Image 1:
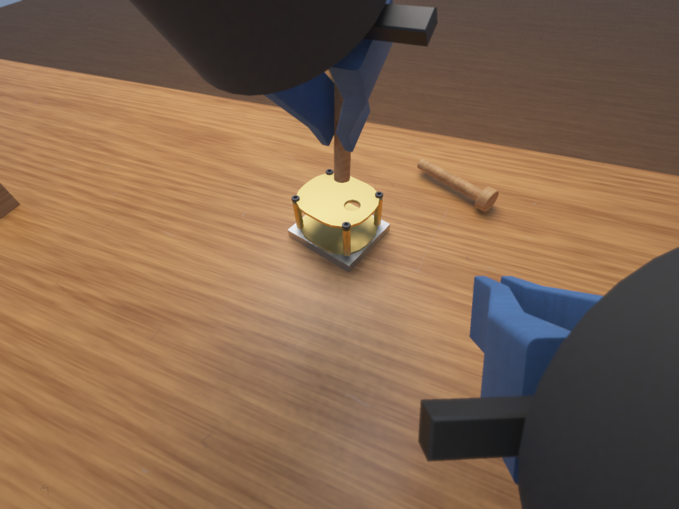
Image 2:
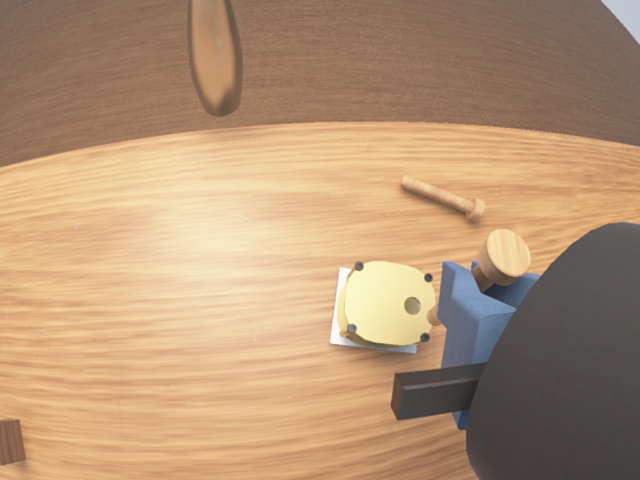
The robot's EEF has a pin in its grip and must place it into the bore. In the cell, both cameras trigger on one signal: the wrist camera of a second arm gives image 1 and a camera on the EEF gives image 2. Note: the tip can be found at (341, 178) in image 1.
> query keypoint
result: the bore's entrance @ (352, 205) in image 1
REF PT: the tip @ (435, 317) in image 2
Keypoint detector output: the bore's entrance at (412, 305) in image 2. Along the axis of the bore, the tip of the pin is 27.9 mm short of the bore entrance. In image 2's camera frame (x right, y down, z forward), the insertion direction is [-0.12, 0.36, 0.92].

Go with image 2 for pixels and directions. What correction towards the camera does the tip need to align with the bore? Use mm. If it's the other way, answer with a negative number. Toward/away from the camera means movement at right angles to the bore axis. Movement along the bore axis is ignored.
-4.1
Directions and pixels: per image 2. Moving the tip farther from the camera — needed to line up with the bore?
yes
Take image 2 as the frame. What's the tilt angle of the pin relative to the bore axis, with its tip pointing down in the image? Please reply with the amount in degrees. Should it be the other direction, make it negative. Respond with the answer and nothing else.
9
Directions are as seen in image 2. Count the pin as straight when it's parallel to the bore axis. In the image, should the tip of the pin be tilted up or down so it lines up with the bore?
up
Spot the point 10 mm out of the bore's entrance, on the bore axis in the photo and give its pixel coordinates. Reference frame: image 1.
(352, 192)
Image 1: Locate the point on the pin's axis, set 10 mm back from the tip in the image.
(342, 162)
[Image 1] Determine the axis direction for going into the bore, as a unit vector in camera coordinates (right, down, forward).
[0.04, 0.65, 0.76]
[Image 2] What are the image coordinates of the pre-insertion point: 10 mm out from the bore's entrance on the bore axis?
(419, 302)
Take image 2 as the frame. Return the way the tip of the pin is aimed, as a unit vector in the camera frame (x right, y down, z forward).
[-0.09, 0.50, 0.86]
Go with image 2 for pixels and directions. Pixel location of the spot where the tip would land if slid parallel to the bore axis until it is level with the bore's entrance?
(413, 325)
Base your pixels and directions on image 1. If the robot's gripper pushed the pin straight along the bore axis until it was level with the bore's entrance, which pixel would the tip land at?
(343, 215)
